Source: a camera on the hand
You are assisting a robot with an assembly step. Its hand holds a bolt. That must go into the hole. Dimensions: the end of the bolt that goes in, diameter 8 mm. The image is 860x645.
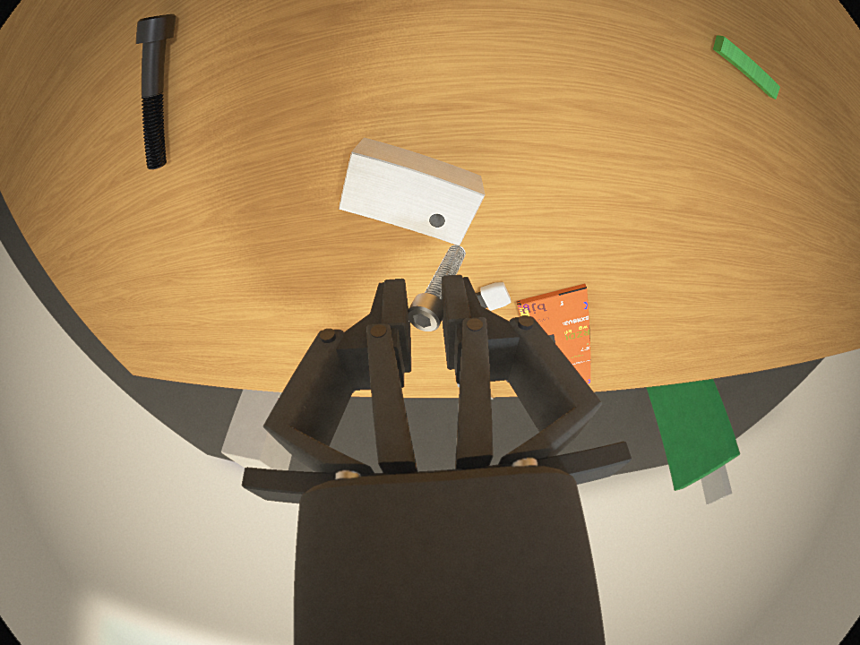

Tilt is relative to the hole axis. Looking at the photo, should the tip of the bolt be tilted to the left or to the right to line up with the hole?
To the left.
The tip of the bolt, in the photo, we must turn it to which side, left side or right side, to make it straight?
left
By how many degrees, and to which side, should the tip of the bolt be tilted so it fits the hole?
17° to the left
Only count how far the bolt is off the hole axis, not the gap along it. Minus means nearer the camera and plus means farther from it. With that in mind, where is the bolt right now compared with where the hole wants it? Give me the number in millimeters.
-5.9 mm
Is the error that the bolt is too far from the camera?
No
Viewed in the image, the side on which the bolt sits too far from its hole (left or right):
Right
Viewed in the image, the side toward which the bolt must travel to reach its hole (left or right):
Left
